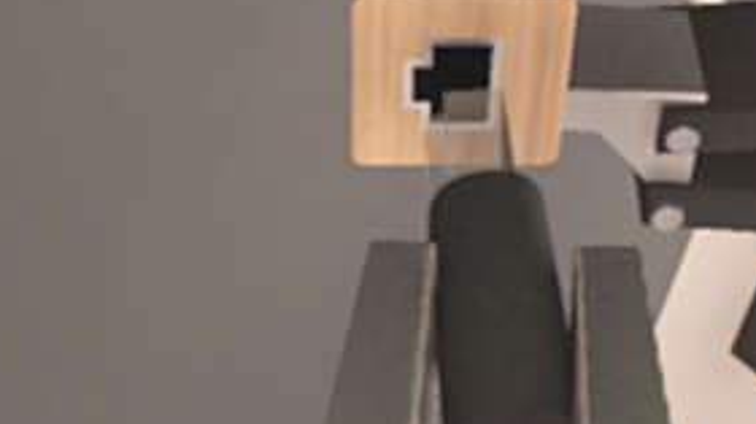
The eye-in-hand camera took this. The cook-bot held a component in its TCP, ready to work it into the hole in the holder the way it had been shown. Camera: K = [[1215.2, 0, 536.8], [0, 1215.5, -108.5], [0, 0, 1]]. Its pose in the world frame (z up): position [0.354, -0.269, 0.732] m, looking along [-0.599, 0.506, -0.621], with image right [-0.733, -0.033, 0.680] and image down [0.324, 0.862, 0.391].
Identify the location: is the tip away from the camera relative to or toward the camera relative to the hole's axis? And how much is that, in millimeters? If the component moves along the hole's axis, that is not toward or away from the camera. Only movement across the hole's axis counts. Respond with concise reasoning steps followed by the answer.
Tip at (472, 127), hole at (460, 84)
Gap along the axis ≈ 5.6 mm
Pushed straight in, it lands at (470, 94)
Its miss has a component of 11.1 px away from the camera
Scale that way ≈ 6.45 px/mm
Offset = 11.1 / 6.45 = 1.7 mm
=> 1.7 mm away
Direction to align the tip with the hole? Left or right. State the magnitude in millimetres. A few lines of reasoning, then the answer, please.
Tip at (472, 127), hole at (460, 84)
Gap along the axis ≈ 5.6 mm
Pushed straight in, it lands at (470, 94)
Its miss has a component of 9.4 px right
Scale that way ≈ 8.48 px/mm
Offset = 9.4 / 8.48 = 1.1 mm
=> 1.1 mm left
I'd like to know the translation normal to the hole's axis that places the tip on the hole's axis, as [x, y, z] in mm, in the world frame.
[1.0, -1.7, -0.7]
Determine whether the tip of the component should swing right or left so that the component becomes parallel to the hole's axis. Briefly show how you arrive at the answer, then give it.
Tip at (472, 127)
30 mm back along its center line: (501, 350)
If it were straight, that would be at (486, 348)
The difference has a component of 14.9 px right
At about 10.65 px/mm, that's 14.9 / 10.65 = 1.4 mm
Its tail end leans asin(1.4 / 30) = 3° that way, so its tip points left
=> right
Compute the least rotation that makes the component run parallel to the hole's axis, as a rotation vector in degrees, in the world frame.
[1, 3, -1]
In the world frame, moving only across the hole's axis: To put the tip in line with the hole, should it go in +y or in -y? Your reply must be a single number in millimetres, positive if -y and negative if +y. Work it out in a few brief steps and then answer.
Move right ≈ -1.1 mm, along [-0.79, -0.05, 0.61]
Move away from the camera ≈ -1.7 mm, along [-0.05, 1.00, 0.01]
y: -1.1 × -0.05 + -1.7 × 1.0 = -1.6 mm
=> 1.6
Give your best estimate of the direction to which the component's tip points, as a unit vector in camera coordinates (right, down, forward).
[-0.13, -0.54, 0.83]
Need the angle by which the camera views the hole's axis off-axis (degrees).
41
